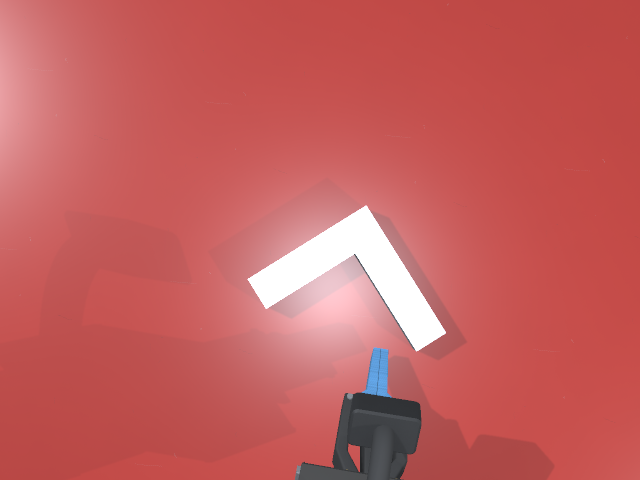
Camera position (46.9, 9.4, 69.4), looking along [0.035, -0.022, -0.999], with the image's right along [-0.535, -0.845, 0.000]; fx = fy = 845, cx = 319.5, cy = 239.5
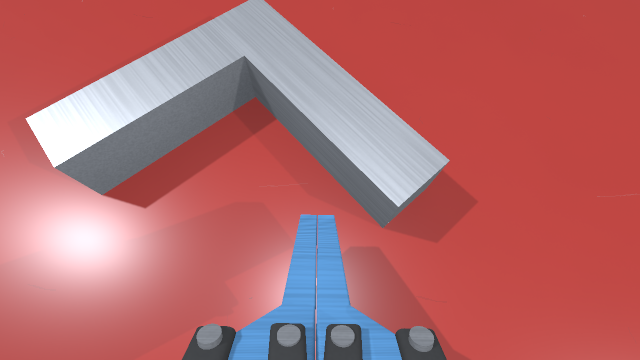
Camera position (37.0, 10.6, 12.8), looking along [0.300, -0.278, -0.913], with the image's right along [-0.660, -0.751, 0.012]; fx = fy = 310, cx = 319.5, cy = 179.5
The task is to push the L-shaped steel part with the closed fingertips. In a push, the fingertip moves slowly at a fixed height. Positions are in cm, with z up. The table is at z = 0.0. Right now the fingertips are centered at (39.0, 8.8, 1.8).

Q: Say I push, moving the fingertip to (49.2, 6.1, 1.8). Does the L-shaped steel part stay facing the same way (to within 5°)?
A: Yes

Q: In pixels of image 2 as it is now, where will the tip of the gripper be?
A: (219, 41)

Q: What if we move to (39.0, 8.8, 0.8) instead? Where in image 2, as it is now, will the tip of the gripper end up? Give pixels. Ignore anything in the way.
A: (317, 242)

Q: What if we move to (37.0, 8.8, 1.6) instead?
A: (354, 279)

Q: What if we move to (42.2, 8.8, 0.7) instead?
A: (266, 184)
